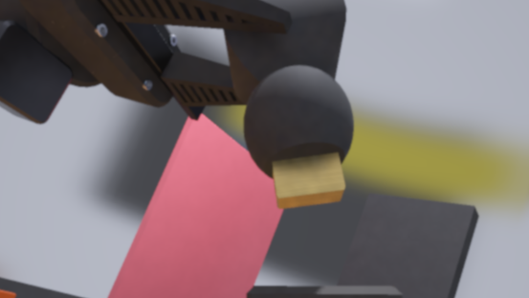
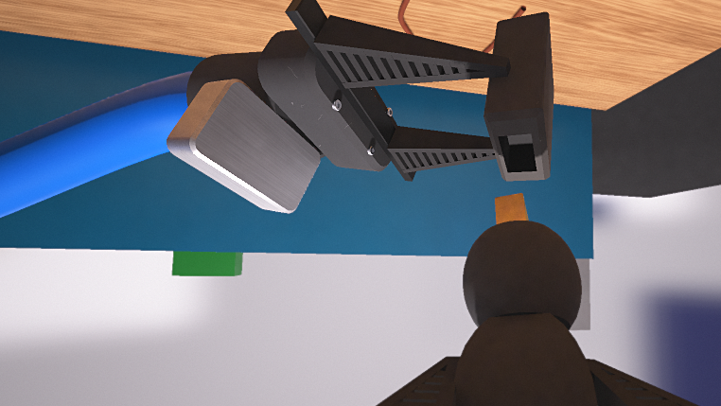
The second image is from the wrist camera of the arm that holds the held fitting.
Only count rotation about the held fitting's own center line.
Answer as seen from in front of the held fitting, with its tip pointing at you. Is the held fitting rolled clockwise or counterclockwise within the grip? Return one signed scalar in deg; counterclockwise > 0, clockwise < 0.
-13
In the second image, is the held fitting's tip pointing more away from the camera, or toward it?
away
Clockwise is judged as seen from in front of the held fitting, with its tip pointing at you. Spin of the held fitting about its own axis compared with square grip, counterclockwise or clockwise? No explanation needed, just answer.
clockwise
